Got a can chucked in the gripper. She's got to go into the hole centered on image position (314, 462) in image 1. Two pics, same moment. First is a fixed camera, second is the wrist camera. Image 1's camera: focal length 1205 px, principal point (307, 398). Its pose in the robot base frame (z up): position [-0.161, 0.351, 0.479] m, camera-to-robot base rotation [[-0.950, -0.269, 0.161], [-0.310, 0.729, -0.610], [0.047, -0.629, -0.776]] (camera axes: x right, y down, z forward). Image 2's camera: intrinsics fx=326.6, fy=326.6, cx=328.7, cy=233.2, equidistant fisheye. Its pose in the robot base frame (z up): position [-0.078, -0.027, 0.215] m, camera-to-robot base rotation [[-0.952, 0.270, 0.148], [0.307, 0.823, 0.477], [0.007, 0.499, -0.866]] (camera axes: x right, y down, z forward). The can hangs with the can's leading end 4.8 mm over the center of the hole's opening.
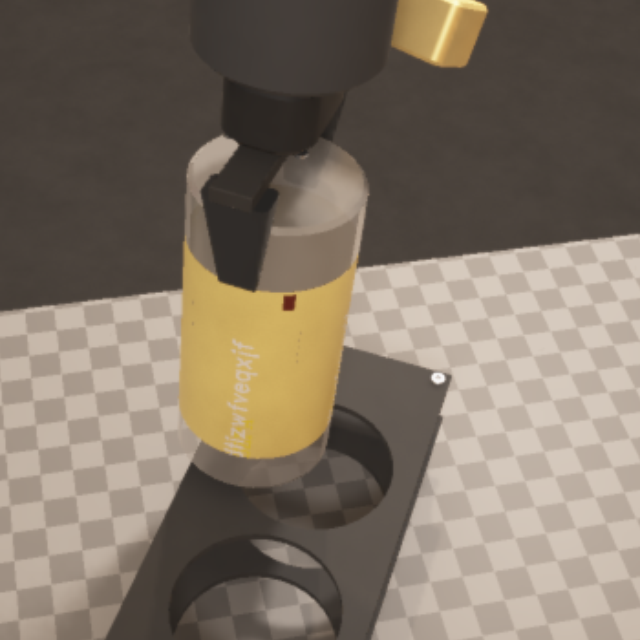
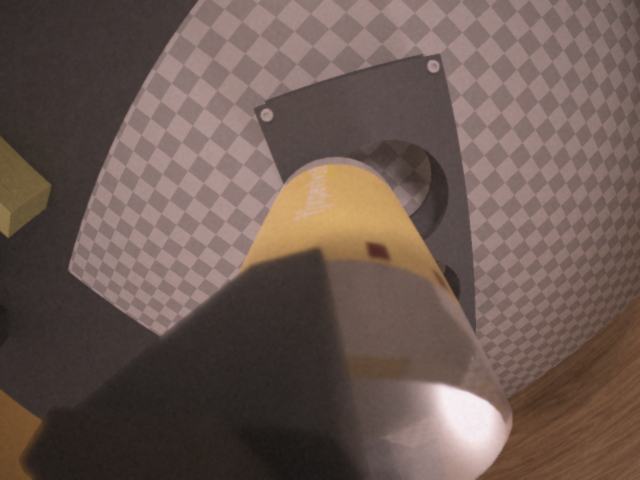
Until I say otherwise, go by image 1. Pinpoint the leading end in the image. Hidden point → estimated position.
(252, 433)

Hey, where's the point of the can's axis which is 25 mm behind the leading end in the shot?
(256, 393)

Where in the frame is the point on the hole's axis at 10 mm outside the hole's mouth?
(315, 448)

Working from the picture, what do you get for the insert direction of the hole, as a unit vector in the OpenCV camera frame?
[-0.05, 0.63, 0.78]

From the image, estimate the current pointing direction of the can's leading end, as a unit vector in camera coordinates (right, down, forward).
[-0.10, 0.70, 0.71]

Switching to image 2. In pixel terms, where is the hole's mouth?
(388, 201)

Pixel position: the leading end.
(336, 217)

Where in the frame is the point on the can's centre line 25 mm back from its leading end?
(336, 236)

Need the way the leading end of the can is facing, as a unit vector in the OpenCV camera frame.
[0.01, -0.40, 0.92]

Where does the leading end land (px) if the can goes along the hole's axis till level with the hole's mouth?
(335, 213)

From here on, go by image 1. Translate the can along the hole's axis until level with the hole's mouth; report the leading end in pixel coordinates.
(252, 440)

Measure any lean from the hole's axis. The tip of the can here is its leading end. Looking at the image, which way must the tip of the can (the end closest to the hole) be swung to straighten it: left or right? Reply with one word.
right

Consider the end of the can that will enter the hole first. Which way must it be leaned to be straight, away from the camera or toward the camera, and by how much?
Away from the camera, 6°

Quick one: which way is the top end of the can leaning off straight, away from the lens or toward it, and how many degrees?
Away from the lens, 6°

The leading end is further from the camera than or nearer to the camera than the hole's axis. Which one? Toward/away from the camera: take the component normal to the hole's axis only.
further

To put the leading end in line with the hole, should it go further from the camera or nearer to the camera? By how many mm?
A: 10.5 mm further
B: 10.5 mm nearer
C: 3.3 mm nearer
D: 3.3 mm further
B
